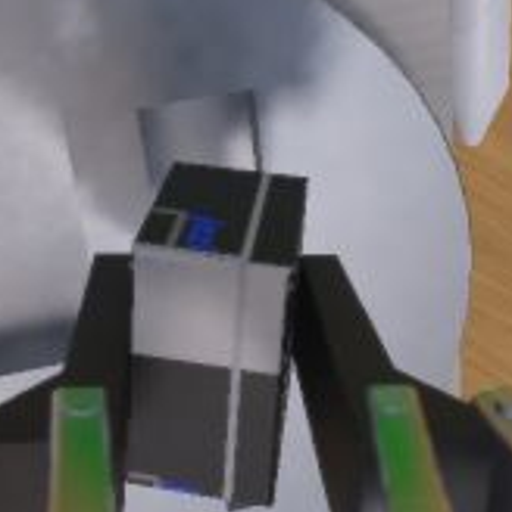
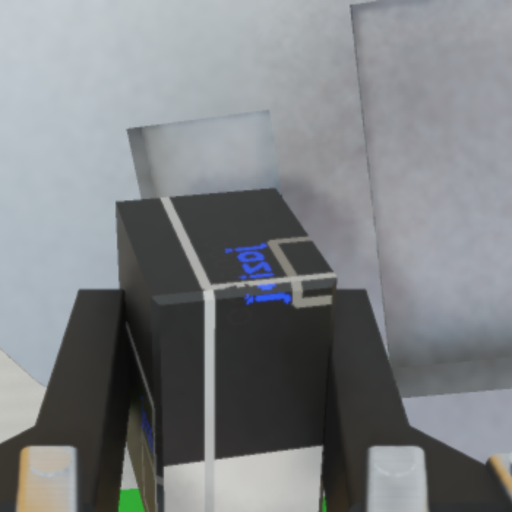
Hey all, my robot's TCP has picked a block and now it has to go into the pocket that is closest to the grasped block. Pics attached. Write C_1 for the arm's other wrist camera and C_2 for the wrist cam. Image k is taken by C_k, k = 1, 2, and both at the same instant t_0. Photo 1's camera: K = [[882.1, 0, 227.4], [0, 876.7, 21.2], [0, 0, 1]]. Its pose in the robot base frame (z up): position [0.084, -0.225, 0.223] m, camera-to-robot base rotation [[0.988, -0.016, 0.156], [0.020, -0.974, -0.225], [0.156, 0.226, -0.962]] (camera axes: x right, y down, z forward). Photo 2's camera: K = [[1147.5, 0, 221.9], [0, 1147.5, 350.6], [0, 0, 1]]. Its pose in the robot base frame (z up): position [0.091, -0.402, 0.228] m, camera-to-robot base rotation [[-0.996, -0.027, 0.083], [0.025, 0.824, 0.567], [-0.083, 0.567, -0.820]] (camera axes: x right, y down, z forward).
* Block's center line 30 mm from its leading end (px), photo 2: (242, 427)
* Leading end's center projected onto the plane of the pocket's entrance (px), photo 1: (209, 188)
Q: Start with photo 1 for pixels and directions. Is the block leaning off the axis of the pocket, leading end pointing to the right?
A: Yes
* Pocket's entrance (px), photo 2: (218, 236)
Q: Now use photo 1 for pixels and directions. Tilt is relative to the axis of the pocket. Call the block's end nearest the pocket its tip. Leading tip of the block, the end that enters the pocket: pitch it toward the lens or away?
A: Toward the lens
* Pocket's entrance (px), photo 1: (208, 190)
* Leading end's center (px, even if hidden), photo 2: (196, 319)
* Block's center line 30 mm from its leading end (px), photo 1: (204, 381)
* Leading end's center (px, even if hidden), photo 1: (234, 272)
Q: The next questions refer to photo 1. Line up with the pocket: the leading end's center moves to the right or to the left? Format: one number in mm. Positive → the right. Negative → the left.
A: 0
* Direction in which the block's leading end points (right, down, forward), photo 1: [0.16, -0.27, 0.95]
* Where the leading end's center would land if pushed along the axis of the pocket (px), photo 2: (216, 238)
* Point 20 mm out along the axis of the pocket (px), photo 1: (223, 240)
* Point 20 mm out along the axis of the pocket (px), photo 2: (205, 286)
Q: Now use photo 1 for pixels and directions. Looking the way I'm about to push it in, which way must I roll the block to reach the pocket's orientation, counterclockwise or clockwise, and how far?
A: Counterclockwise, 9.7°.
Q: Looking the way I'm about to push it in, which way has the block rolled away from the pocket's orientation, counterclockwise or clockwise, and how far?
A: Clockwise, 9.7°.
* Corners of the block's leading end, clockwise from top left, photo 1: (179, 164), (303, 179), (286, 375), (171, 357)
